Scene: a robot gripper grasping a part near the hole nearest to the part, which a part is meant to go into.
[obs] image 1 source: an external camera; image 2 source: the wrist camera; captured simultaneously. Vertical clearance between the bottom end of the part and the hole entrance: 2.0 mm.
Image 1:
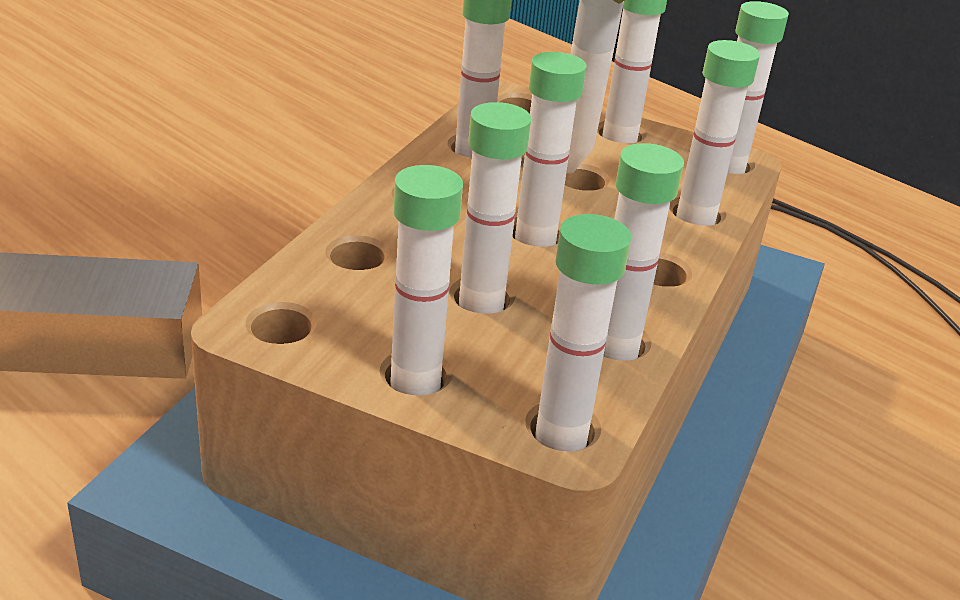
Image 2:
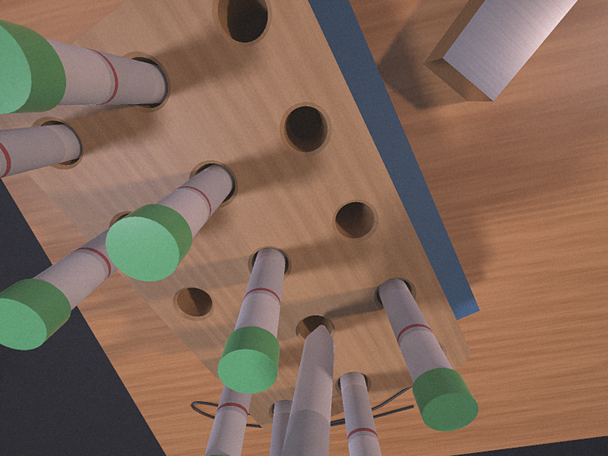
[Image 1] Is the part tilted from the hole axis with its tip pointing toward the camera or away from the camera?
Away
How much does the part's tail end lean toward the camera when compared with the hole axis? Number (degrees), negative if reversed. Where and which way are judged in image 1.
9
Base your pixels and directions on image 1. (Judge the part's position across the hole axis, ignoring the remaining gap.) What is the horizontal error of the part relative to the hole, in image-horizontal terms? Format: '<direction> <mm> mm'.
left 4.9 mm
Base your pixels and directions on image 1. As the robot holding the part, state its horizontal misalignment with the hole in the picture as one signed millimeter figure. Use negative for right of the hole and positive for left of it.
+4.9 mm
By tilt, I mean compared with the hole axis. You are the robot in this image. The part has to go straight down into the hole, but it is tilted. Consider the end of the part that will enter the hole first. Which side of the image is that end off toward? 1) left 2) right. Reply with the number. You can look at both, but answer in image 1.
1
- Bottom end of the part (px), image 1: [569, 170]
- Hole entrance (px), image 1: [582, 176]
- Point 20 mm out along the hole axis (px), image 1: [590, 127]
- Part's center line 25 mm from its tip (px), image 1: [580, 113]
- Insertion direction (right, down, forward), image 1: [-0.09, 0.81, 0.57]
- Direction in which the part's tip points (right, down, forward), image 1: [-0.10, 0.71, 0.70]
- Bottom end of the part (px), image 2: [322, 327]
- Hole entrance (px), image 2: [315, 331]
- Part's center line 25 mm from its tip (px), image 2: [317, 363]
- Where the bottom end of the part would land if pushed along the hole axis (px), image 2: [321, 325]
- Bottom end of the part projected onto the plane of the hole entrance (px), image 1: [569, 175]
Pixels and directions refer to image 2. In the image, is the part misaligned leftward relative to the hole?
No
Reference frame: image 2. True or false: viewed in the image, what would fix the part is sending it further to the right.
False
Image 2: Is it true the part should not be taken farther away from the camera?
No
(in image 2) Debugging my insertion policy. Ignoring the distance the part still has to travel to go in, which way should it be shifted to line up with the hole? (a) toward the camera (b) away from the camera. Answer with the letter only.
b
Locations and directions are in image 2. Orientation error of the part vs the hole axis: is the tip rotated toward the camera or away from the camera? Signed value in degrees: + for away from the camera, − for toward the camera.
5
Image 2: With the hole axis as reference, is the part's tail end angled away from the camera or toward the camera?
Toward
